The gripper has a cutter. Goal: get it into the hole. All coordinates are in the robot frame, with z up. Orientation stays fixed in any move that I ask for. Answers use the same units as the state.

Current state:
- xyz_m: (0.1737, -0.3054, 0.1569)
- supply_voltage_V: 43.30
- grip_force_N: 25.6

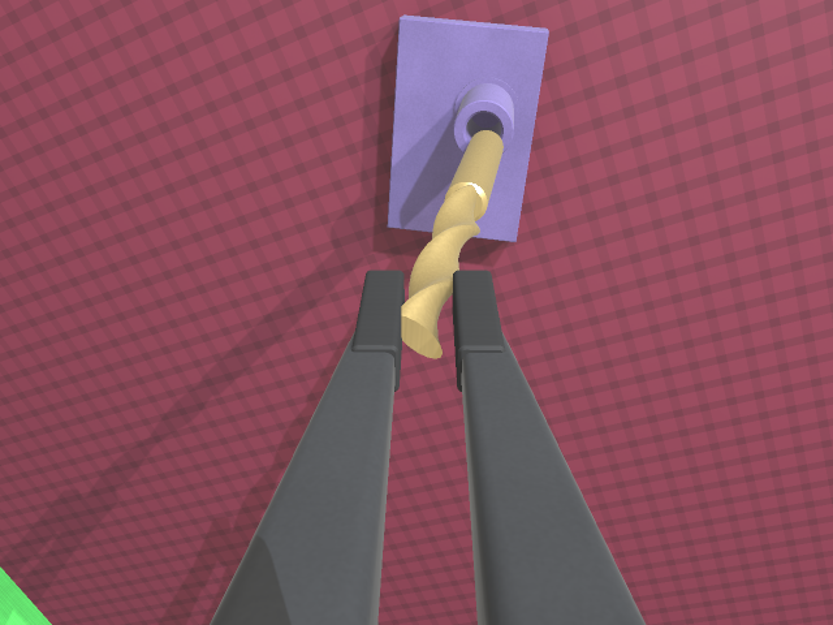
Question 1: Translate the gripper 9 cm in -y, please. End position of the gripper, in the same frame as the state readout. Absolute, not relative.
(0.1737, -0.3954, 0.1569)
